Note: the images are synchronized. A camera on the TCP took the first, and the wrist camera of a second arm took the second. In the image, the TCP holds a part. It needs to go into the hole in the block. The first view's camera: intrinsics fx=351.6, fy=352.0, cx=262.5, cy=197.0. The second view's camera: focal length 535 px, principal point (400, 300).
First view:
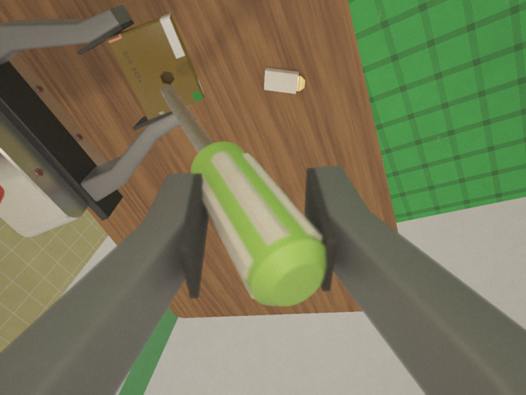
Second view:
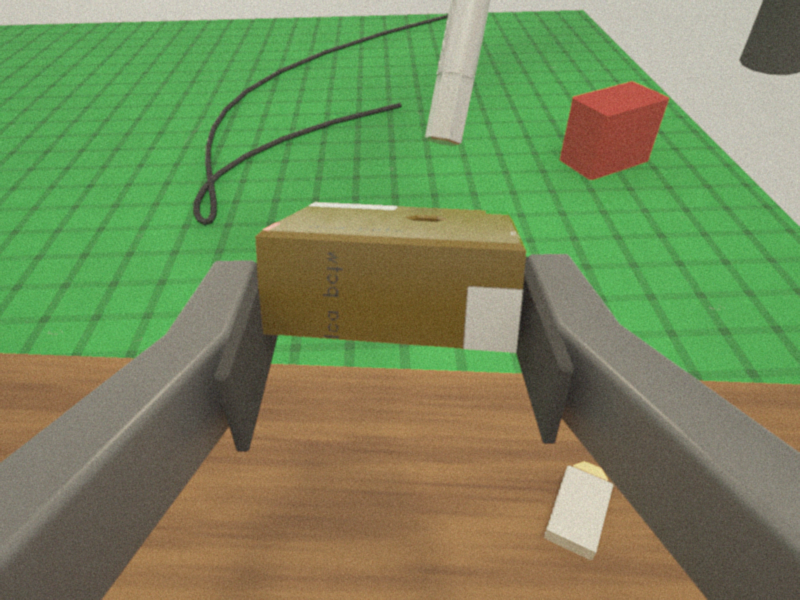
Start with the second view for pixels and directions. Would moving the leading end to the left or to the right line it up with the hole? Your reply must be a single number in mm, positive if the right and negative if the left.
-2.1

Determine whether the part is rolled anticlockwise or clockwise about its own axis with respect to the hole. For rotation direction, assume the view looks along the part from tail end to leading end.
Clockwise

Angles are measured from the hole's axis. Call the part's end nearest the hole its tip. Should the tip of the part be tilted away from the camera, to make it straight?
Yes

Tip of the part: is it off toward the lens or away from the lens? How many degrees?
Toward the lens, 11°

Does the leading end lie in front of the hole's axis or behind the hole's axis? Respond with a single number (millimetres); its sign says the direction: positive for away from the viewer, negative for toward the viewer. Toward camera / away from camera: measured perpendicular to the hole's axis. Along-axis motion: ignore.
-1.1

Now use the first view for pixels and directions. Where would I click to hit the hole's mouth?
(167, 78)

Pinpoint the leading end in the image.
(166, 89)

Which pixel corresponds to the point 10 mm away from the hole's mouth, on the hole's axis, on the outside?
(166, 83)

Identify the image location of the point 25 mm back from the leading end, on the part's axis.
(179, 109)

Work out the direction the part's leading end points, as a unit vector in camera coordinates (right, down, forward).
[-0.41, -0.53, 0.74]

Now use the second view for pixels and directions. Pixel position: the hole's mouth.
(426, 218)

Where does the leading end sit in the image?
(442, 142)

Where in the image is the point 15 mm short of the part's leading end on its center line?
(461, 45)

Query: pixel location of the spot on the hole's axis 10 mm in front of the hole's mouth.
(429, 157)

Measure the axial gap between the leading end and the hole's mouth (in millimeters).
12.4 mm

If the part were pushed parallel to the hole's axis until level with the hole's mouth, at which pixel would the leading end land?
(438, 219)

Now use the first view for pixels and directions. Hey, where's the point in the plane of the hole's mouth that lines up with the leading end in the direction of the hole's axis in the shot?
(167, 83)
